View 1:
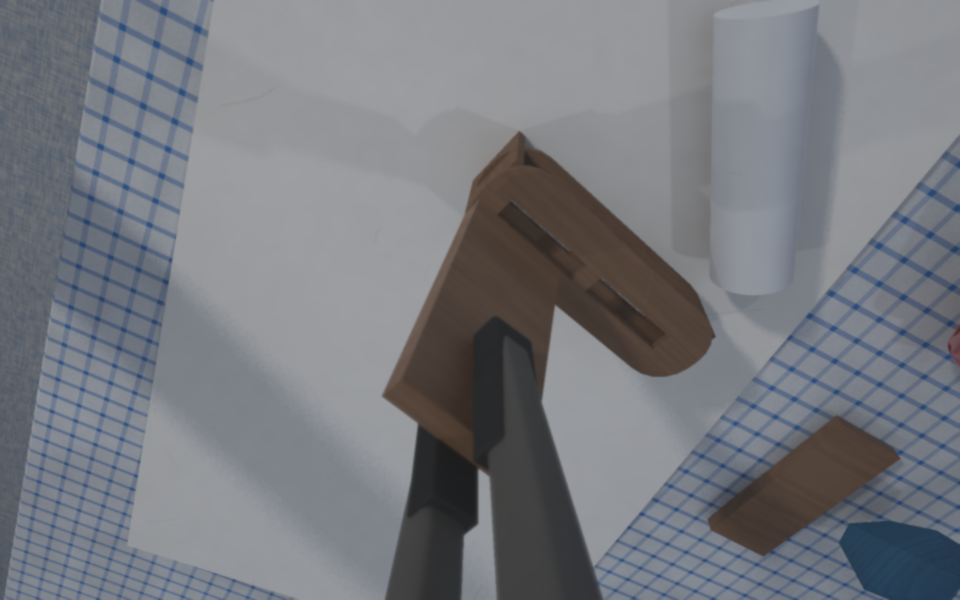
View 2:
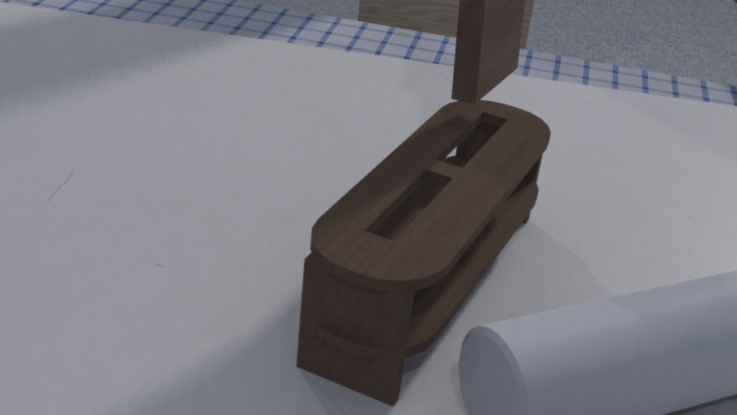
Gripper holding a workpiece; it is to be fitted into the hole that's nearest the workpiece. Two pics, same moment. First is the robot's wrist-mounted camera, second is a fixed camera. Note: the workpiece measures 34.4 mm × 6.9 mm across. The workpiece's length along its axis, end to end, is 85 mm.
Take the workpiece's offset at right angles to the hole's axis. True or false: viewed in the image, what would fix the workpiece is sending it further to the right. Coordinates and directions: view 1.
True
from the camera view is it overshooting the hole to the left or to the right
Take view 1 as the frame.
to the left
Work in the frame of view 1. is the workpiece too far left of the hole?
yes
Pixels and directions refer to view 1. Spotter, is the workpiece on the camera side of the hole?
Yes
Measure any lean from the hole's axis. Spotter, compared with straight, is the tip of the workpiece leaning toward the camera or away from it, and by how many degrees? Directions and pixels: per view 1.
Toward the camera, 2°
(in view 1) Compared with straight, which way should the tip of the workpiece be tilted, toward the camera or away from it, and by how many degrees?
Away from the camera, 2°
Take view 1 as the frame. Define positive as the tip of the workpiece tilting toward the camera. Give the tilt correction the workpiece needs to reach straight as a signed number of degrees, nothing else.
-2
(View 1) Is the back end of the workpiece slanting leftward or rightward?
It slants leftward.
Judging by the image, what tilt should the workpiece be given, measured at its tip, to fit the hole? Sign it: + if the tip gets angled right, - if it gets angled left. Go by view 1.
-6°
